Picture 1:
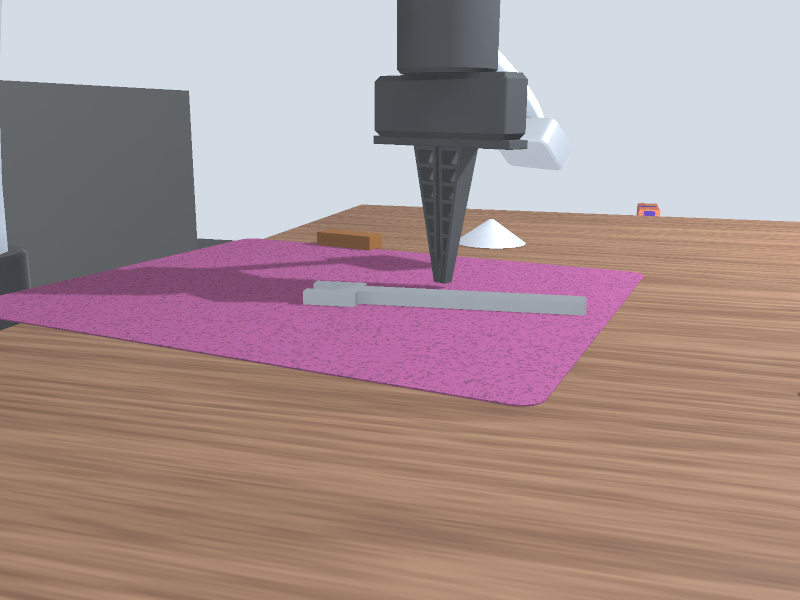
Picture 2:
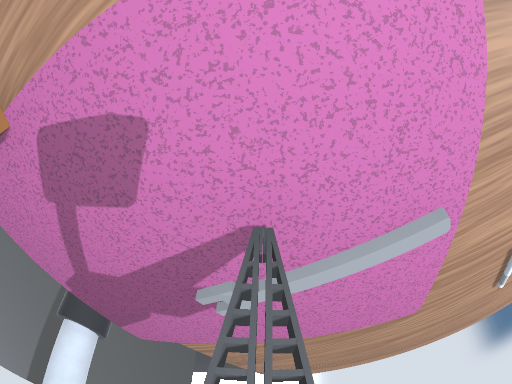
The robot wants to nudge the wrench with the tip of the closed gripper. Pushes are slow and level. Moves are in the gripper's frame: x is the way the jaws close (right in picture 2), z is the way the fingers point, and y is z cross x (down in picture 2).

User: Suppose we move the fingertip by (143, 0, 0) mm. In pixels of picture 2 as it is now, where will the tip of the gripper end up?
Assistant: (469, 226)

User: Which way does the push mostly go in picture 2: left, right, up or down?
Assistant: right

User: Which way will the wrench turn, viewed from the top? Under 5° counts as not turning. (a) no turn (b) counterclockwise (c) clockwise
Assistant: c
